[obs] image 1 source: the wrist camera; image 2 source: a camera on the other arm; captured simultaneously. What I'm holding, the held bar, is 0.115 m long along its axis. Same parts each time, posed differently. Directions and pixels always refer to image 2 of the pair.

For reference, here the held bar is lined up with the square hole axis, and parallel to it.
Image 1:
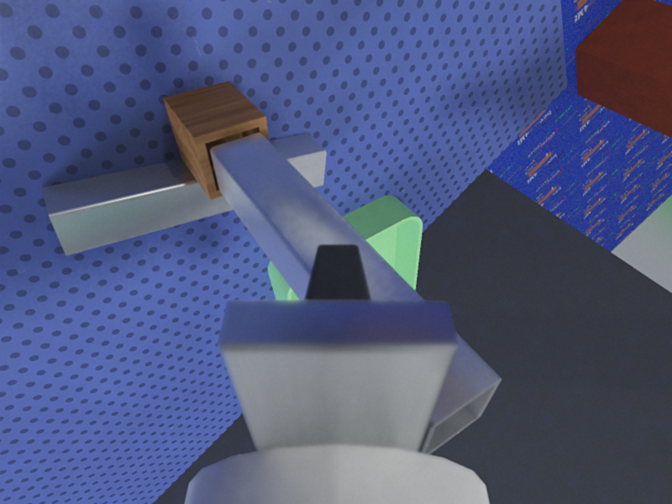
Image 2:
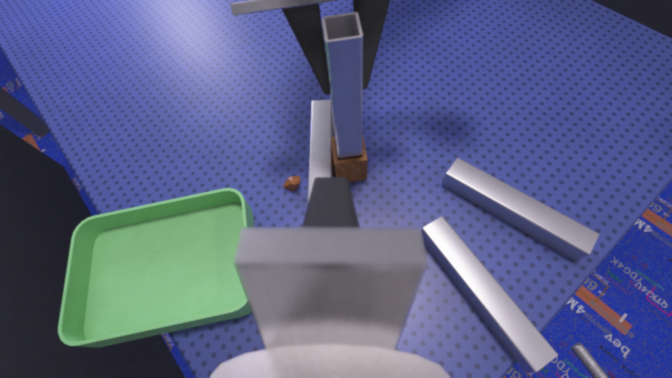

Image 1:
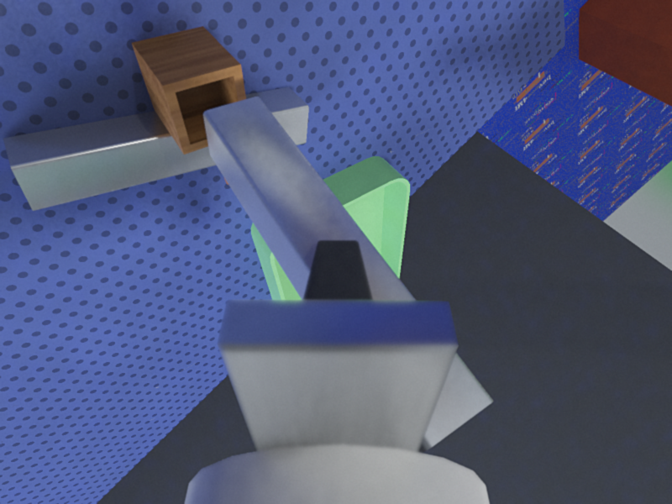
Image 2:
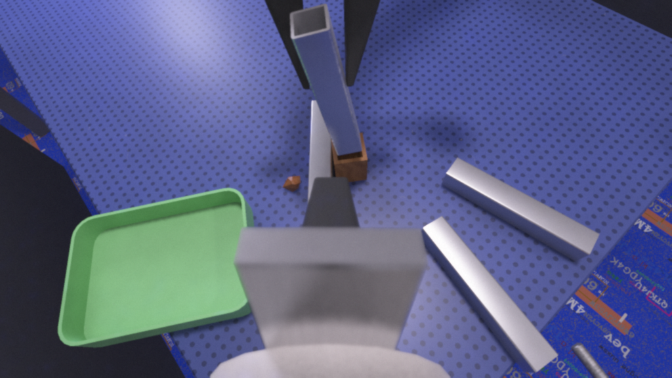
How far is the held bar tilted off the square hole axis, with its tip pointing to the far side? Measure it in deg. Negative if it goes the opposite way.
1

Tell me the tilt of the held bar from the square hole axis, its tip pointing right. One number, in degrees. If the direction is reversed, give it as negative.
8

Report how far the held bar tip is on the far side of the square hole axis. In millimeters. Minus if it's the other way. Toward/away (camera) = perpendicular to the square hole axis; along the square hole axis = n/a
-3.1

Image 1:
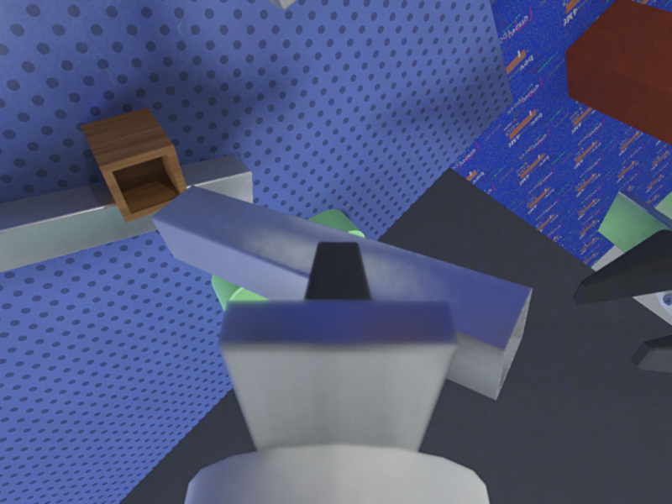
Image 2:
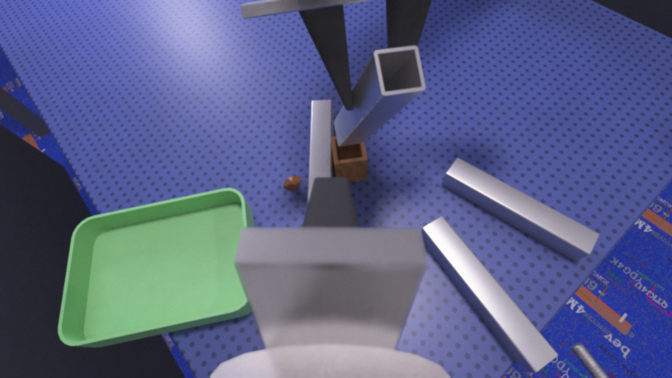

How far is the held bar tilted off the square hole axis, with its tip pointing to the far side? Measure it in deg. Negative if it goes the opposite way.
23

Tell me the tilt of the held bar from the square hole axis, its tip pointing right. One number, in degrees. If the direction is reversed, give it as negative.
-12

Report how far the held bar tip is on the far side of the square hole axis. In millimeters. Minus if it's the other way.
-4.5

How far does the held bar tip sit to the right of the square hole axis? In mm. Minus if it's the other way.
0.8

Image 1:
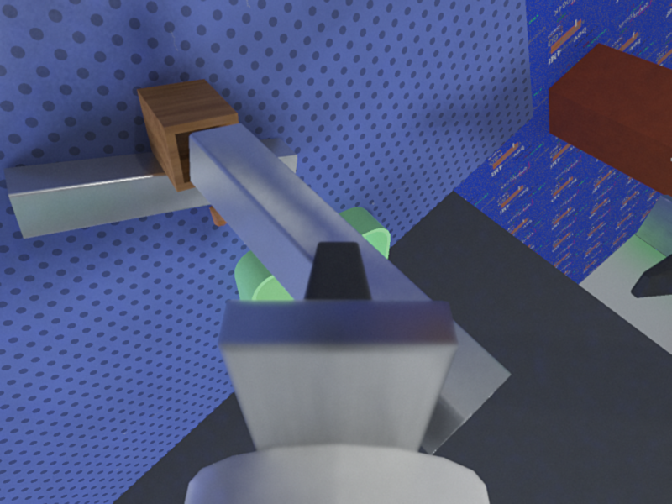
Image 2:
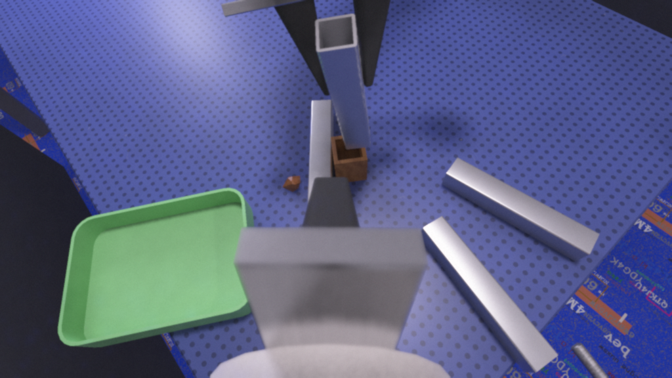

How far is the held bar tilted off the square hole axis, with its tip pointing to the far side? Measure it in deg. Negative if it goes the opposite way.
8

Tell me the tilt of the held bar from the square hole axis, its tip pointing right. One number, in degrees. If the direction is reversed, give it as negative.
5

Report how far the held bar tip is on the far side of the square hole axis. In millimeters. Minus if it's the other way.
1.5

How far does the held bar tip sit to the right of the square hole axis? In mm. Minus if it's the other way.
7.5

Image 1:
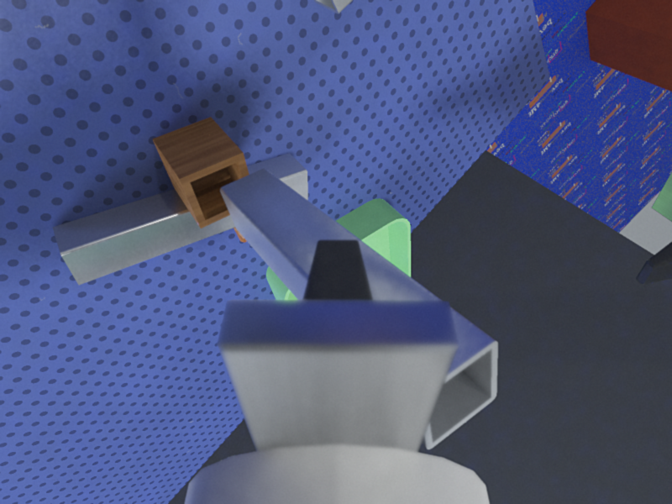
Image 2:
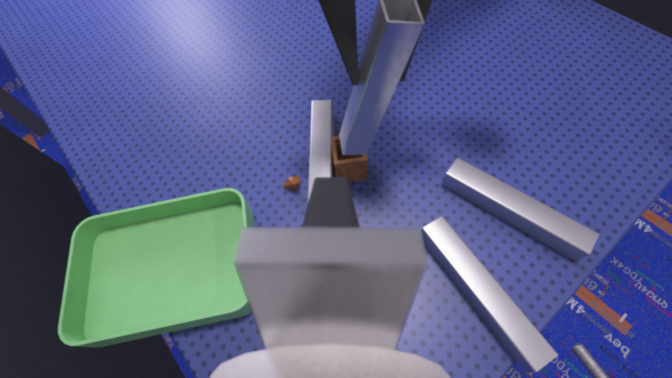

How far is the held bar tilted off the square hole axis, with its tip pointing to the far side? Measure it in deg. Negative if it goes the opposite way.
-2

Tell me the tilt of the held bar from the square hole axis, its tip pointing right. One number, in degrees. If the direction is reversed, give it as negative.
-13

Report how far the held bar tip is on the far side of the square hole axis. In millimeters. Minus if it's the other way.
-6.7

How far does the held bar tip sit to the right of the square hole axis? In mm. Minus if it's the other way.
3.7

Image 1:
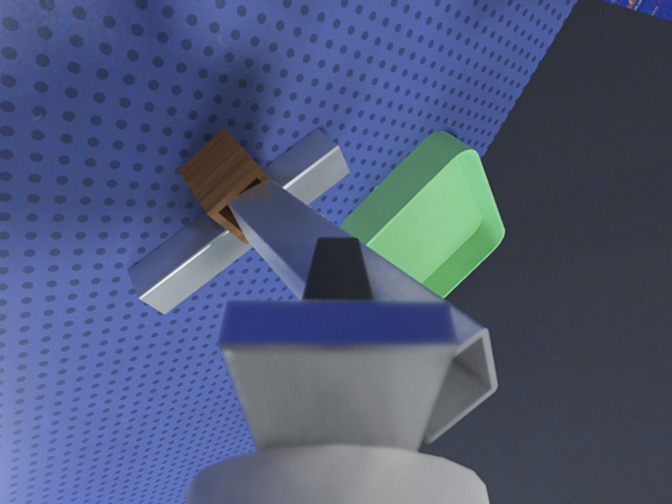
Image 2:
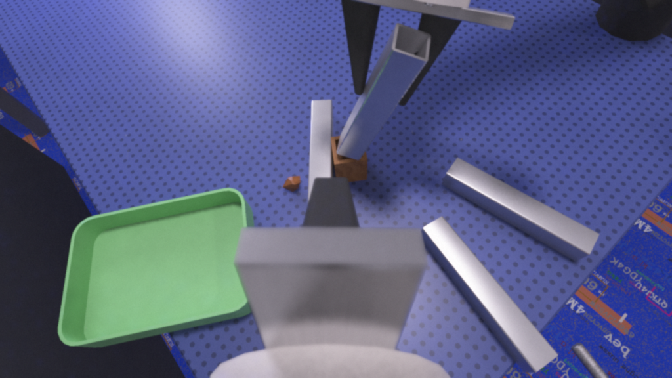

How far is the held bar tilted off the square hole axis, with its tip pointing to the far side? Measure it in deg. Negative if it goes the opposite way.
5

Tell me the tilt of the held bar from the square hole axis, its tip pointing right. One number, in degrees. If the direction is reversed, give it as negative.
-18

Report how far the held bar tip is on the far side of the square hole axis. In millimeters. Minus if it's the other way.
-1.9

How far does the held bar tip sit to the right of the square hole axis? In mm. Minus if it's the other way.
1.3
